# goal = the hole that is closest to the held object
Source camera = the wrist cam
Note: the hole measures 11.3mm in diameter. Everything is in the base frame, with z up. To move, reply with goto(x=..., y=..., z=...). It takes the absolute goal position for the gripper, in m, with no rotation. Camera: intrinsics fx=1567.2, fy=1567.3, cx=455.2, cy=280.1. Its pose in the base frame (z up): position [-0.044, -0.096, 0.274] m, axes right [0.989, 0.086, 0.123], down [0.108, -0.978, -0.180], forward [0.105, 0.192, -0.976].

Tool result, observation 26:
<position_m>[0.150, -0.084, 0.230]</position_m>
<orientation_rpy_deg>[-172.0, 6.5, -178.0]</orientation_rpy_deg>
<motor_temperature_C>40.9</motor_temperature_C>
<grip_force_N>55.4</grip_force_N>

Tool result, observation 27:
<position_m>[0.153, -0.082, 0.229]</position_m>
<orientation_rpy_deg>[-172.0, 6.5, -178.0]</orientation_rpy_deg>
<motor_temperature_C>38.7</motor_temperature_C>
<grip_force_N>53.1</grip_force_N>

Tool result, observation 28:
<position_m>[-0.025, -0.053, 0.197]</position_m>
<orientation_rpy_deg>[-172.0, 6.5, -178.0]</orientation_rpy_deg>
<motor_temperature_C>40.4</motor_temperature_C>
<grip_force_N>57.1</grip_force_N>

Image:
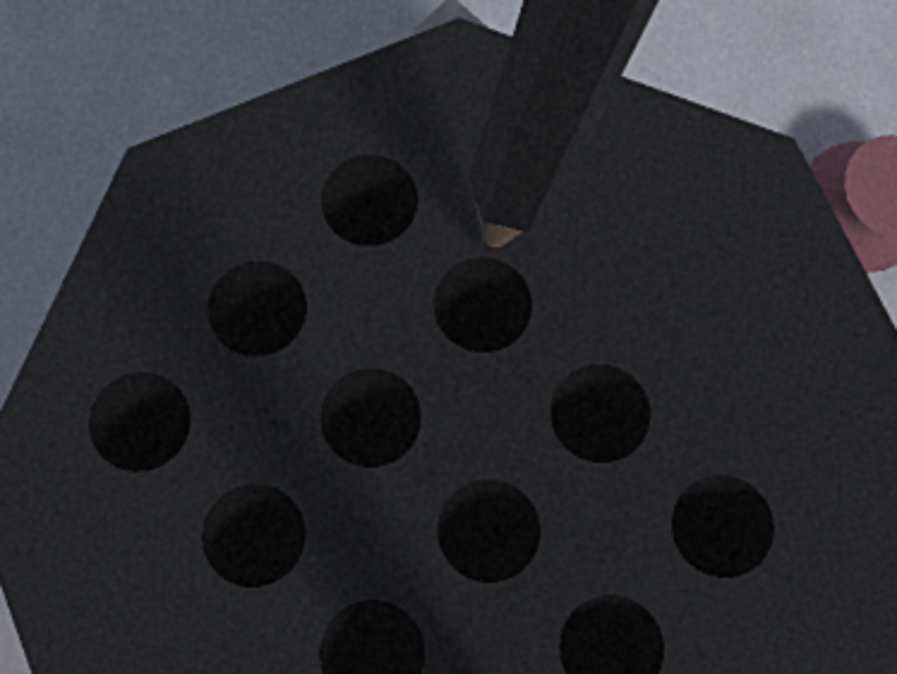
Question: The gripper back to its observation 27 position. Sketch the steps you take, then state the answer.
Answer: Now at [-0.025, -0.053, 0.197]
Move by [0.178, -0.029, 0.032]
x: -0.025 + 0.178 = 0.153
y: -0.053 - 0.029 = -0.082
z: 0.197 + 0.032 = 0.229
Answer: goto(x=0.153, y=-0.082, z=0.229)

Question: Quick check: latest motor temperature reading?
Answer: 40.4 C
